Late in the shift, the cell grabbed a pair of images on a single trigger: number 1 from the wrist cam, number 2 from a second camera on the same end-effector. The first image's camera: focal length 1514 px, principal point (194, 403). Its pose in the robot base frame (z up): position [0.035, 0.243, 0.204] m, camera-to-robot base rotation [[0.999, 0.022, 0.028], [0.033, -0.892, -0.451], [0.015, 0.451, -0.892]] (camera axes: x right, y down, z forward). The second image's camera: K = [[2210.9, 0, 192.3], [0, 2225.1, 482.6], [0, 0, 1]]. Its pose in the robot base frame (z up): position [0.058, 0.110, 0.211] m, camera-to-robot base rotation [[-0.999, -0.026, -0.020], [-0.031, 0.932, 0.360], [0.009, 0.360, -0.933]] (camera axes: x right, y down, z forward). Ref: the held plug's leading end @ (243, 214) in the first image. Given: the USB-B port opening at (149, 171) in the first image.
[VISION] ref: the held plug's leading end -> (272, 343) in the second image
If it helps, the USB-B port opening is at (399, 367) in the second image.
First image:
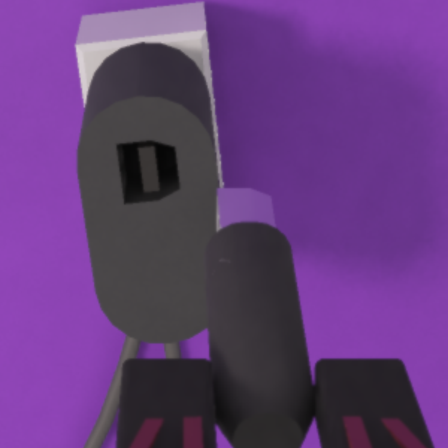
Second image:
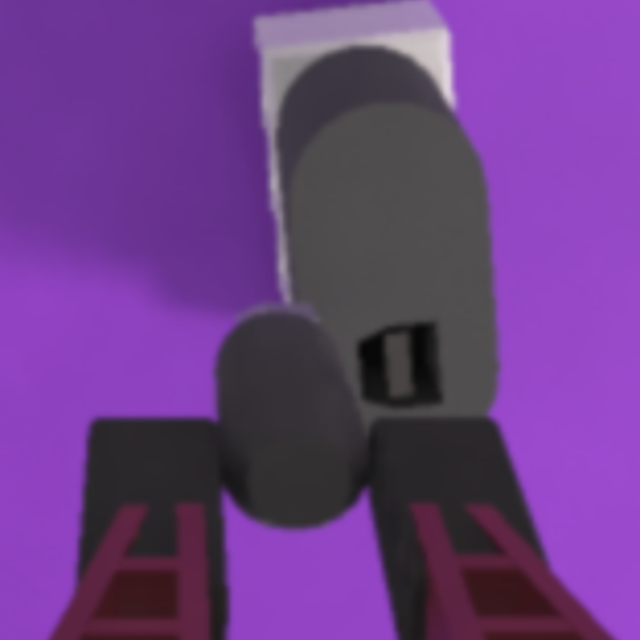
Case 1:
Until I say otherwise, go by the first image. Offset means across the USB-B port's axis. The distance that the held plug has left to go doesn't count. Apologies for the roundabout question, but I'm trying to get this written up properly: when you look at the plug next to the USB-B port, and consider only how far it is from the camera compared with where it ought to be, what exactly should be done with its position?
Move it closer to the camera
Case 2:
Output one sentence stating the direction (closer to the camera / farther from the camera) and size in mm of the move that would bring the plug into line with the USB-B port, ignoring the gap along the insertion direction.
Move it 5 mm closer to the camera.
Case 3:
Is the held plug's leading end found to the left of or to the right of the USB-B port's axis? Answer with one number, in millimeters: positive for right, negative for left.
13
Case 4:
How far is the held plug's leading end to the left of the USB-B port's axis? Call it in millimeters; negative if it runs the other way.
-13
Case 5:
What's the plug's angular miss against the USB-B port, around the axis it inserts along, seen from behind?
6.6 degrees clockwise
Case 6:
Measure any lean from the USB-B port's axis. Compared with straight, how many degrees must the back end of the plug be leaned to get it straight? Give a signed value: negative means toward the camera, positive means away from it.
-6.9°
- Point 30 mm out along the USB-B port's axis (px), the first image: (146, 249)
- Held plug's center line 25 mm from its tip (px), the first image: (253, 306)
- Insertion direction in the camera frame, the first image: [-0.01, -0.45, 0.89]
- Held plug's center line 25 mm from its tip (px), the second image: (283, 399)
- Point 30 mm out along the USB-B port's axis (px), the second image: (432, 476)
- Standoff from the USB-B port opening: 6 mm
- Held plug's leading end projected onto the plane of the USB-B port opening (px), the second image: (269, 326)
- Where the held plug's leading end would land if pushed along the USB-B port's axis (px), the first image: (241, 200)
